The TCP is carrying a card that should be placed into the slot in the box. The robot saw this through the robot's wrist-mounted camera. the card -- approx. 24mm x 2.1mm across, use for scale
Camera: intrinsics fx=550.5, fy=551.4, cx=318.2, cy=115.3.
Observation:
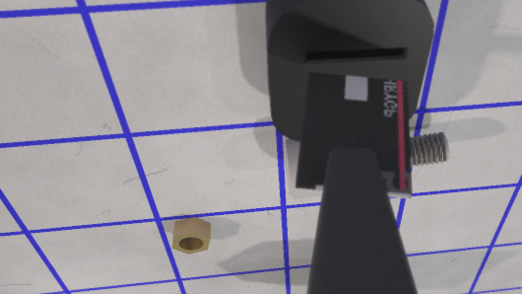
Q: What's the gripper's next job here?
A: Tilt the card's back end 12 degrees right, pivoting on its leading end. Shift the card 1.2 mm right and 2.4 mm toward the camera. Then slide it straight in.
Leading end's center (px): [357, 79]
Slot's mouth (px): [356, 55]
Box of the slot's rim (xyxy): [307, 49, 405, 62]
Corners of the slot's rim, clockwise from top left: [307, 54], [405, 49], [404, 57], [307, 62]
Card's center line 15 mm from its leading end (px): [355, 127]
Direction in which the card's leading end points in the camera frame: [0.07, -0.76, 0.64]
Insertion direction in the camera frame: [-0.12, -0.72, 0.69]
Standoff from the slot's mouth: 5.6 mm
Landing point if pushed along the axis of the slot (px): [353, 64]
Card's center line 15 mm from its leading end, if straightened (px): [369, 123]
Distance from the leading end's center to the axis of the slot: 2.7 mm
